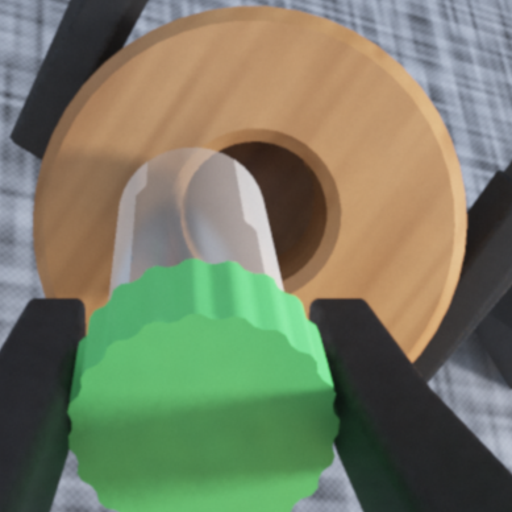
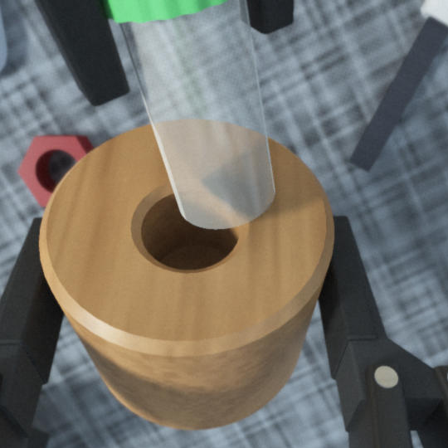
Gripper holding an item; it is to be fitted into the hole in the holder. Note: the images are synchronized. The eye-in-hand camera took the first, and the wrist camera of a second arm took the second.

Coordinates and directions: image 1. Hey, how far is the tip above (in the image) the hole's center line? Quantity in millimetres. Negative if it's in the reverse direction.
0.5
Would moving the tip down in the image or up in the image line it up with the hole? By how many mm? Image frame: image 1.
0.5 mm down
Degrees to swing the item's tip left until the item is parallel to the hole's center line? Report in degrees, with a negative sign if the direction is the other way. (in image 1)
-3
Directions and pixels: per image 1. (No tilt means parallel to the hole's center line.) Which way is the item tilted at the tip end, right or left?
Left
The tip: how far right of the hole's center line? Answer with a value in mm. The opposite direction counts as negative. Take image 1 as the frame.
-9.6
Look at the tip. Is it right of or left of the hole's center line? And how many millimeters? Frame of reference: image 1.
9.6 mm left
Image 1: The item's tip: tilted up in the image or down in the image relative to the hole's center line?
up
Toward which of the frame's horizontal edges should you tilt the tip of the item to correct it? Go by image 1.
Toward the bottom edge
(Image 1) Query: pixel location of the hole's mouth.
[253, 217]
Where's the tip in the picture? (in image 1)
[191, 215]
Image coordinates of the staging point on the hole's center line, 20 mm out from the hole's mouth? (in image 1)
[257, 235]
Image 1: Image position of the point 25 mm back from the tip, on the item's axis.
[195, 289]
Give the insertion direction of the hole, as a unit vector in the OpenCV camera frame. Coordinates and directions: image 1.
[0.06, -0.25, 0.97]
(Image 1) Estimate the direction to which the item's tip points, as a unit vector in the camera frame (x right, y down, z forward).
[0.00, -0.50, 0.87]
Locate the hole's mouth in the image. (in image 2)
[190, 222]
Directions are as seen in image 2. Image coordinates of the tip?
[227, 199]
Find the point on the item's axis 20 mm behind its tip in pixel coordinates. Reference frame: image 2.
[209, 122]
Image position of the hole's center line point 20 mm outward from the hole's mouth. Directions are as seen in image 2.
[184, 160]
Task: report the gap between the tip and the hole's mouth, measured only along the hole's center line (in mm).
2.9
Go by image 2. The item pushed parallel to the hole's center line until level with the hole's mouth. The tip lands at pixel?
[227, 207]
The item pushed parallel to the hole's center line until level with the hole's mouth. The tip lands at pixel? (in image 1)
[192, 213]
